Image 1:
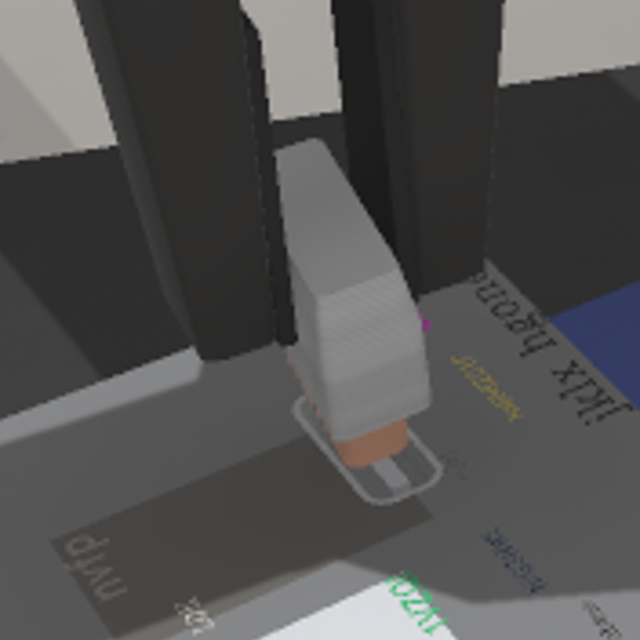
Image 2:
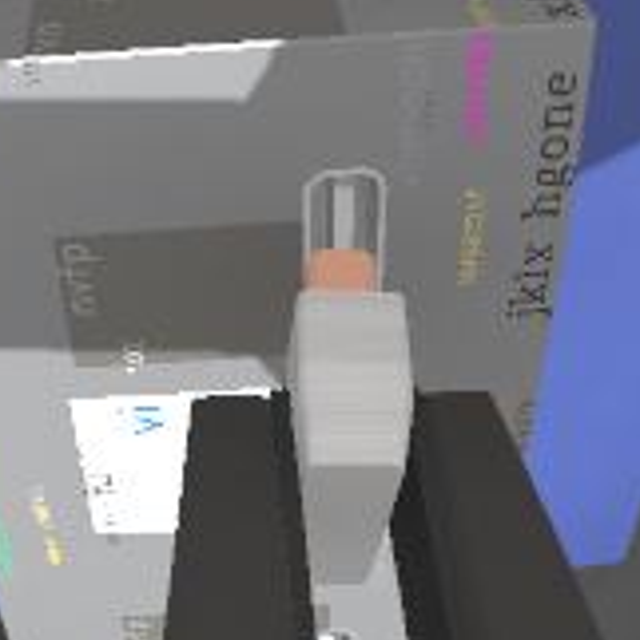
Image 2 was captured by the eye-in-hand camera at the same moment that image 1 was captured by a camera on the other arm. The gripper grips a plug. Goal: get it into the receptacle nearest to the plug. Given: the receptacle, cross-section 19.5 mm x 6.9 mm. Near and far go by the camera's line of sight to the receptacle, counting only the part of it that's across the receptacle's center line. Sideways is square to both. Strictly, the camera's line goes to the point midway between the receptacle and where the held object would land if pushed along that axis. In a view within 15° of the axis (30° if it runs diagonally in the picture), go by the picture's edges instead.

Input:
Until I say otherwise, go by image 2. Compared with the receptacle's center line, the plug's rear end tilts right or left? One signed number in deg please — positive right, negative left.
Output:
-5
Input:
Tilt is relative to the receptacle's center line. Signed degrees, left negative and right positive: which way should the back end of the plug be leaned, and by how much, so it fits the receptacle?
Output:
+5°
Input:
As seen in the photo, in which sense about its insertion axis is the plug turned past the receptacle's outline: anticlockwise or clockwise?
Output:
clockwise
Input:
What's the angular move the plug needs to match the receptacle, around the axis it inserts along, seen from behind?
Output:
5 degrees counterclockwise
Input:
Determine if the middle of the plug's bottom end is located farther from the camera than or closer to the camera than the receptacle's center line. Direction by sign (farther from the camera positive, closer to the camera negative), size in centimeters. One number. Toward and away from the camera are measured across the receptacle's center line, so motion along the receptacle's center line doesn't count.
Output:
0.13
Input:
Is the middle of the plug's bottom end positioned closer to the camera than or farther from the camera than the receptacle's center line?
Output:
farther
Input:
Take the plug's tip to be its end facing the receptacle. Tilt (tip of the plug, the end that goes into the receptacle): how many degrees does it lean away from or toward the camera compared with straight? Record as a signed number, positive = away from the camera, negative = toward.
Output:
-6°
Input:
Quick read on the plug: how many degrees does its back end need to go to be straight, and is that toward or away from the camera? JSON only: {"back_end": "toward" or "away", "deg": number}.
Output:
{"back_end": "toward", "deg": 6}
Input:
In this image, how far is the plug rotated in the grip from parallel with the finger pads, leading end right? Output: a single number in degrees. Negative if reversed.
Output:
4
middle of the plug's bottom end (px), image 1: (346, 398)
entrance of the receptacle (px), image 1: (366, 439)
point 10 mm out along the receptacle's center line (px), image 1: (357, 360)
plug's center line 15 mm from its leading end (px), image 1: (329, 289)
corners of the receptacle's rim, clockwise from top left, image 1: (292, 403), (356, 377), (442, 476), (376, 505)
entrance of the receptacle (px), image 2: (344, 250)
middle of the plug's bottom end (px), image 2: (331, 312)
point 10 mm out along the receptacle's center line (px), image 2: (357, 316)
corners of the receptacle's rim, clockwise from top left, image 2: (310, 177), (380, 172), (374, 316), (310, 321)
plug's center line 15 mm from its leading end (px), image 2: (337, 437)
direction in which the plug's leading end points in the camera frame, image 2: [0.07, -0.65, 0.75]
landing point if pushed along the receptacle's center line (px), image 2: (323, 264)
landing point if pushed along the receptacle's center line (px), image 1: (353, 456)
